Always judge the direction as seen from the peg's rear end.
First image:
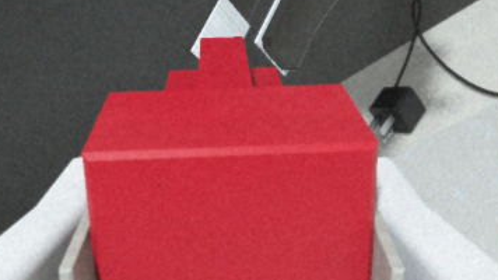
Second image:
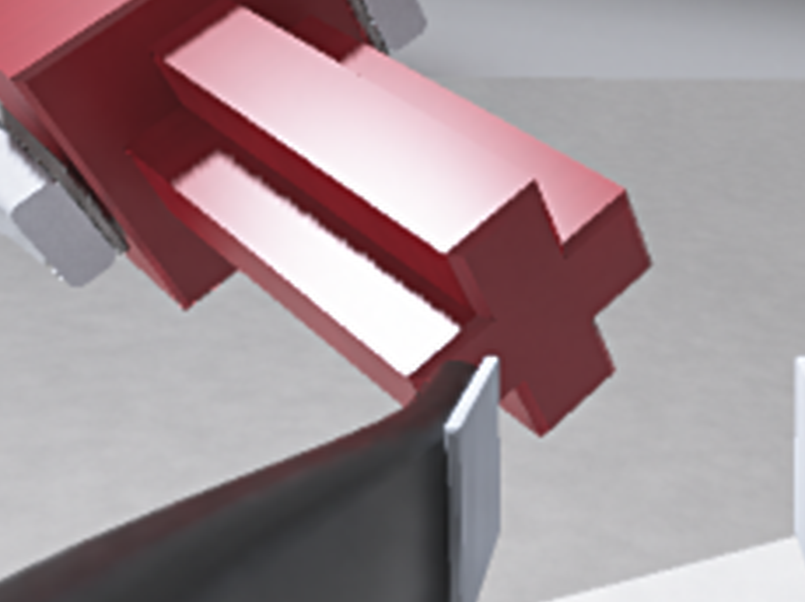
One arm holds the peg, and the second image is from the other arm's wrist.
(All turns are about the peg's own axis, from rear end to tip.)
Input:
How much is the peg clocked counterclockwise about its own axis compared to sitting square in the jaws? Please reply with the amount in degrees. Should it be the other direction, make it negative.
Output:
2
